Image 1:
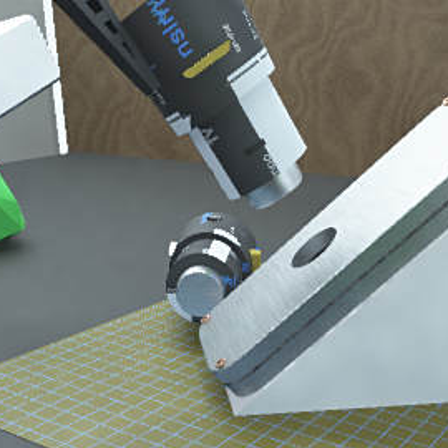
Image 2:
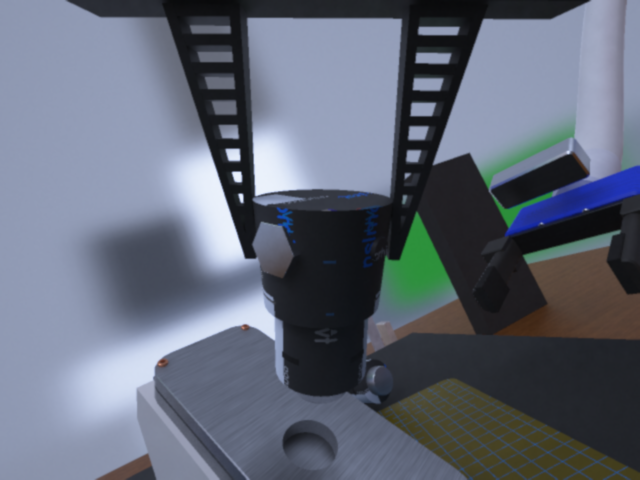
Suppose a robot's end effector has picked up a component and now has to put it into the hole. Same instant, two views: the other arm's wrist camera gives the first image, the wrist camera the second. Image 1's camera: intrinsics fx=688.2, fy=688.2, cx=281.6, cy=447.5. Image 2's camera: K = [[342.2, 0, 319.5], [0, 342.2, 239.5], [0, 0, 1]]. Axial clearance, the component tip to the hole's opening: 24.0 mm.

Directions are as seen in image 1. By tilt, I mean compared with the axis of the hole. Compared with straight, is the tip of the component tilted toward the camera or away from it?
The tip is tilted 3° toward the camera.

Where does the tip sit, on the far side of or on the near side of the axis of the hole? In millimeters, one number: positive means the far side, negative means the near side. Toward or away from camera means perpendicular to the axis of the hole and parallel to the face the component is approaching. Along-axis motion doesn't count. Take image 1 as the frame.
-2.6

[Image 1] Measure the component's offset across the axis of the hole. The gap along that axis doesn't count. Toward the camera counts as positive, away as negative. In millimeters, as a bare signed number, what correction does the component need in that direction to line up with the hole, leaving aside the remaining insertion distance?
-2.6

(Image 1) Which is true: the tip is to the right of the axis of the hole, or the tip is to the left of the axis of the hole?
Right

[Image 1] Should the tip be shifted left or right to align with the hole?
Left

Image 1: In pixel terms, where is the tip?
[278, 193]

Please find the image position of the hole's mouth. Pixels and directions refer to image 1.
[313, 247]

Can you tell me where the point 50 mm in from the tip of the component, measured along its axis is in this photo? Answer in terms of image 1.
[193, 48]

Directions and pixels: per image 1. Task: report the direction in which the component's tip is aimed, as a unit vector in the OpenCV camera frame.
[0.52, 0.71, 0.48]

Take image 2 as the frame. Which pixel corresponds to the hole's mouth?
[310, 443]

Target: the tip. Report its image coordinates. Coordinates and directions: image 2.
[320, 384]

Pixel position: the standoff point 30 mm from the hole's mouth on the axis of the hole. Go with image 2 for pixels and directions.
[322, 376]

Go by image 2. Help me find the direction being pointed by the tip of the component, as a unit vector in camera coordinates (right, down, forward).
[-0.01, 0.96, 0.27]

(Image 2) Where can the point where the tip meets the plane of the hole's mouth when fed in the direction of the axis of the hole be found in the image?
[311, 435]

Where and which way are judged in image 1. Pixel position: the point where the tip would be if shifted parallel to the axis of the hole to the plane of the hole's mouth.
[319, 245]

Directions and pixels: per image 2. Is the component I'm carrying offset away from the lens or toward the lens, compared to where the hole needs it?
It's offset away from the lens.

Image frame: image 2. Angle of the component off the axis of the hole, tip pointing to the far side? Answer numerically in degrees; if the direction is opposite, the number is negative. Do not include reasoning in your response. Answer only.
-2
